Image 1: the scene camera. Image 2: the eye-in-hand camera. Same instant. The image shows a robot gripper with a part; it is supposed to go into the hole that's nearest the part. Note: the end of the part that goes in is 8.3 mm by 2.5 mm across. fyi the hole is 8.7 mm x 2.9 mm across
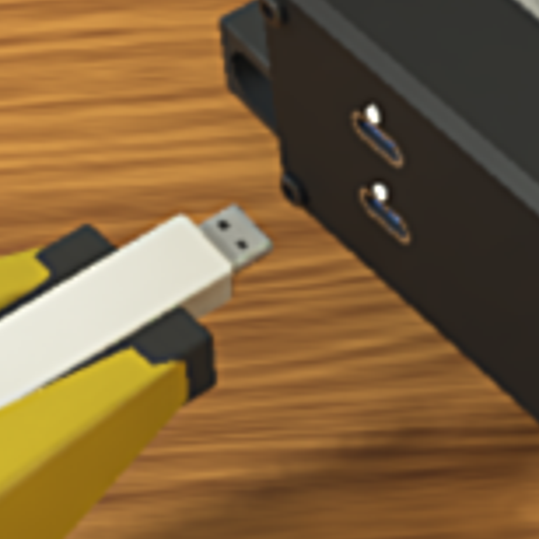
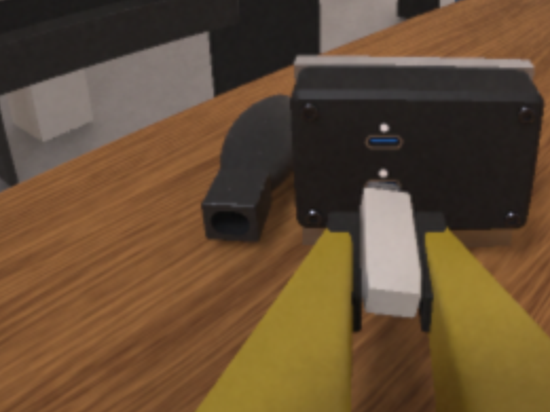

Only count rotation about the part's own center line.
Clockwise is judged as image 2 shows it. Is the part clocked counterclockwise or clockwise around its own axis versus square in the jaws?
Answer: clockwise

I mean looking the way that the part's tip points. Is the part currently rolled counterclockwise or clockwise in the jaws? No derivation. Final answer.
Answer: clockwise

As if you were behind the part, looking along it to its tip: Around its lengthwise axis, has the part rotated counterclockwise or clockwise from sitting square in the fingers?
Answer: clockwise
